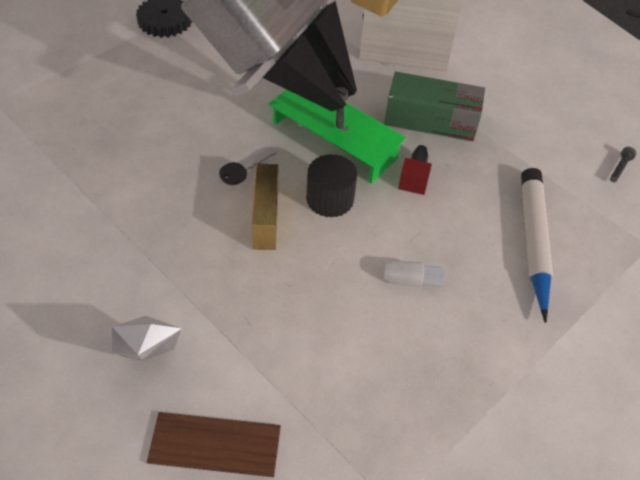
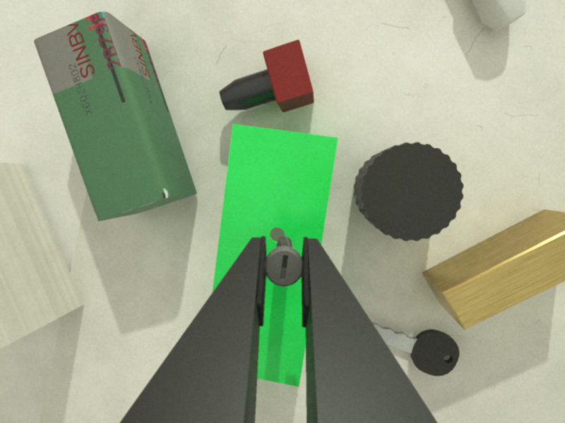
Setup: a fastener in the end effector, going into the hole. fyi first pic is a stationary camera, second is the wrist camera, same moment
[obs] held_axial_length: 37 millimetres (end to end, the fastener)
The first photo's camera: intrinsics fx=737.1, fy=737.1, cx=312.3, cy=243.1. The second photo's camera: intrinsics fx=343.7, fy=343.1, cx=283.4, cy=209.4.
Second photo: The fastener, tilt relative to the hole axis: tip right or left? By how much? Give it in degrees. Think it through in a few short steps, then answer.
Tip at (284, 243)
30 mm back along its center line: (284, 261)
If it were straight, that would be at (274, 261)
The difference has a component of 9.8 px right
At about 3.18 px/mm, that's 9.8 / 3.18 = 3.1 mm
Its rear end leans asin(3.1 / 30) = 6° that way, so its tip points left
Final answer: Left, 6 deg
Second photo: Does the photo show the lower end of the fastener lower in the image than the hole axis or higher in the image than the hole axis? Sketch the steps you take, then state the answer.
Tip at (284, 243), hole at (277, 234)
Gap along the axis ≈ 3.7 mm
Pushed straight in, it lands at (285, 241)
Its miss has a component of 6.4 px down in the image
Scale that way ≈ 2.4 px/mm
Offset = 6.4 / 2.4 = 2.7 mm
Final answer: Lower
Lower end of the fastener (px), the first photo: (339, 126)
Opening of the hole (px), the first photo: (344, 128)
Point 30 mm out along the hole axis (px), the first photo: (347, 99)
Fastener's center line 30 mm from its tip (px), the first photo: (340, 99)
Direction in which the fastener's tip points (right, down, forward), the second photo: [0.01, -0.10, 1.00]
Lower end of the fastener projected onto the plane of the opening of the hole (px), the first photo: (339, 129)
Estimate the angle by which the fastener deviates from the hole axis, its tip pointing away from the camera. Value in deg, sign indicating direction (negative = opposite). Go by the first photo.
5
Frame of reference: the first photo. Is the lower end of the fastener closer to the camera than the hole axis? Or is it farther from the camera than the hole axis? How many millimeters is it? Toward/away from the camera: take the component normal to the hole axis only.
Closer, 1.9 mm
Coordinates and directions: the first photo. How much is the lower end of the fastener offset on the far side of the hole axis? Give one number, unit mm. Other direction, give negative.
-1.9
